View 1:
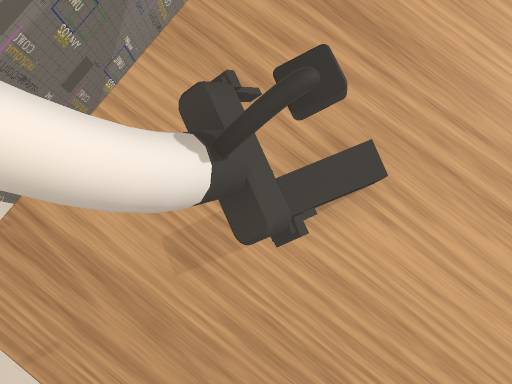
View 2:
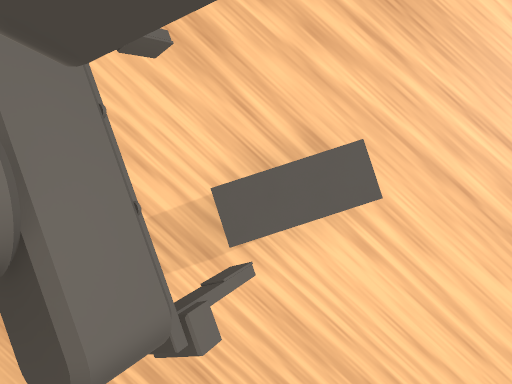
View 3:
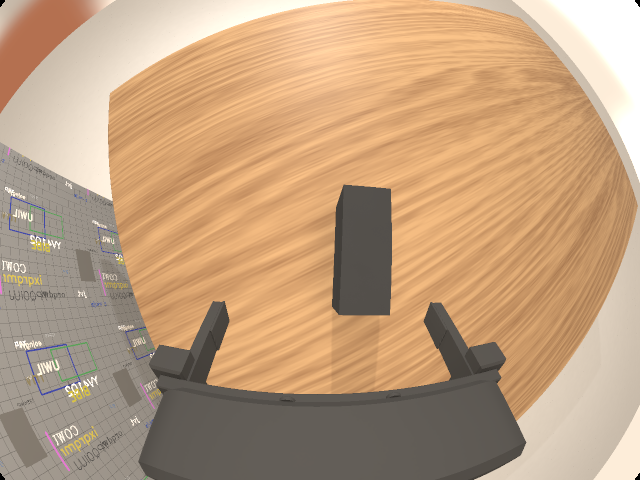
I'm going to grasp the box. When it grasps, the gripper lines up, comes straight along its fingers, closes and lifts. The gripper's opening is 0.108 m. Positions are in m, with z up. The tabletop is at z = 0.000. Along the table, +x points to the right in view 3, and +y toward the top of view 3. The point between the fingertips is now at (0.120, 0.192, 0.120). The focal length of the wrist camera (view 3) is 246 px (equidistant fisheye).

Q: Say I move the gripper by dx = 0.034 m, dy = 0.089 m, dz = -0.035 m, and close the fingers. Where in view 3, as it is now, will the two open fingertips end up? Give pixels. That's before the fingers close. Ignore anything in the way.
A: (297, 177) and (437, 185)

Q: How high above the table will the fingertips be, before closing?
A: 0.084 m

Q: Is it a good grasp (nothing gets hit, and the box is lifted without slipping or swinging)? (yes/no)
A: no

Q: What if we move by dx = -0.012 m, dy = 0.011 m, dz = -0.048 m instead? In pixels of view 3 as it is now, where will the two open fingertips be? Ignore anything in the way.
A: (232, 288) and (381, 291)

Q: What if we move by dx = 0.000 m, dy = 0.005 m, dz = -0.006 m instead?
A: (231, 301) and (422, 302)

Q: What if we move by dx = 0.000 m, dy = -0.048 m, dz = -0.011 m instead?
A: (236, 386) and (415, 384)

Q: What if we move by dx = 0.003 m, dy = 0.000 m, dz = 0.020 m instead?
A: (218, 316) and (449, 315)
